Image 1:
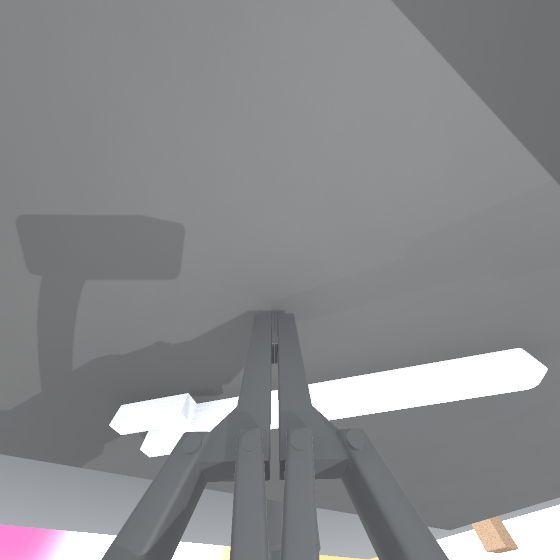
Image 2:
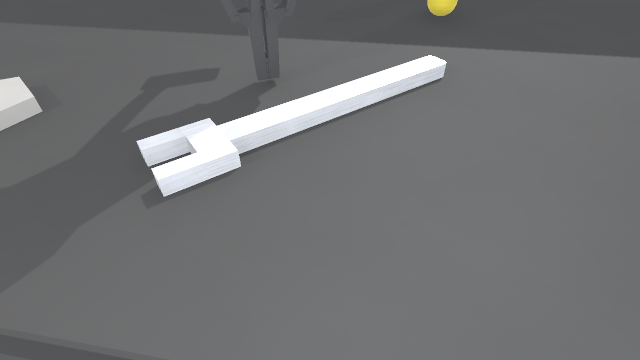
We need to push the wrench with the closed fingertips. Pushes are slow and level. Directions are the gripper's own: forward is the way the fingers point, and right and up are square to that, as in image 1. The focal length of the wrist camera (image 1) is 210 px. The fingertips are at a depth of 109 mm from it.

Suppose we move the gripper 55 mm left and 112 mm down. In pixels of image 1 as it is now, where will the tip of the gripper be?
(203, 434)

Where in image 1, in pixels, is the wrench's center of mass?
(296, 405)

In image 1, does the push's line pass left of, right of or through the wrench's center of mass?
Left of it

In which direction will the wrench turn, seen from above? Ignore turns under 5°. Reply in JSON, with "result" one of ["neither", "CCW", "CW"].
{"result": "CCW"}

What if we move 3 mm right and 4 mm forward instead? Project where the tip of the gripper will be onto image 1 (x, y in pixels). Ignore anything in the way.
(281, 318)
